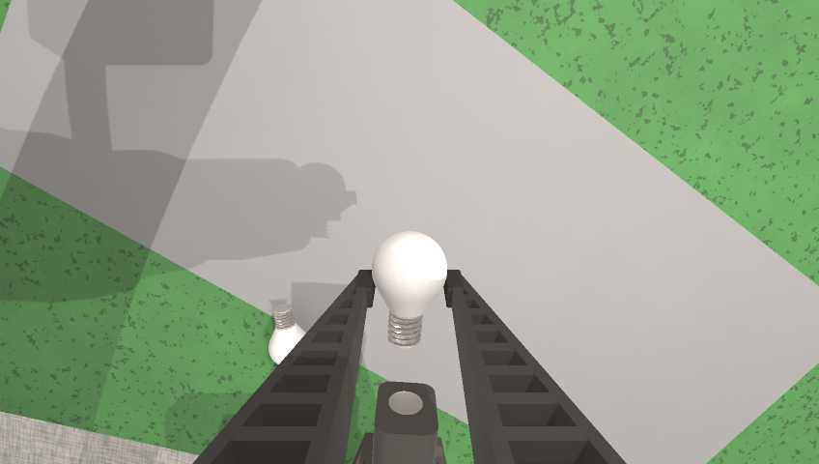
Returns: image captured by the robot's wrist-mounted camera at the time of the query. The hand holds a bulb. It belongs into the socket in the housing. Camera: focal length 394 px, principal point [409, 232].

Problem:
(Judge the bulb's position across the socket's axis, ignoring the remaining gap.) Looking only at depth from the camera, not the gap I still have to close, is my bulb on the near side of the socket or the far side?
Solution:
It's on the near side.
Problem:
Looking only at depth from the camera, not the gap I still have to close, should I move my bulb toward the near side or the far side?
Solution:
Toward the far side.
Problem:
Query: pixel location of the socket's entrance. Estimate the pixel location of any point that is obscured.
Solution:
[405, 402]
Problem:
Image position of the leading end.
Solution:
[403, 340]
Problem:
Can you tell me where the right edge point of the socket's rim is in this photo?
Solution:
[422, 404]
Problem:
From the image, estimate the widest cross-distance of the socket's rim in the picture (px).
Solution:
34 px
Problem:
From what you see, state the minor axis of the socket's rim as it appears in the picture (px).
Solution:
23 px
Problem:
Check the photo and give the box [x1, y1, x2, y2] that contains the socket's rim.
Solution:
[388, 391, 422, 414]
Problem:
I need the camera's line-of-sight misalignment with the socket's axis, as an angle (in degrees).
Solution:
51°
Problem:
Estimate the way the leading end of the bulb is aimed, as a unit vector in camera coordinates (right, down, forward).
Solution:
[-0.07, 0.96, 0.26]
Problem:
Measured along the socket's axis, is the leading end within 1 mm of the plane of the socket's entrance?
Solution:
no
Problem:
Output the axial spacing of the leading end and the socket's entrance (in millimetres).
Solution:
31.1 mm
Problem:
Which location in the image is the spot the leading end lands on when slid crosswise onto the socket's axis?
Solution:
[411, 339]
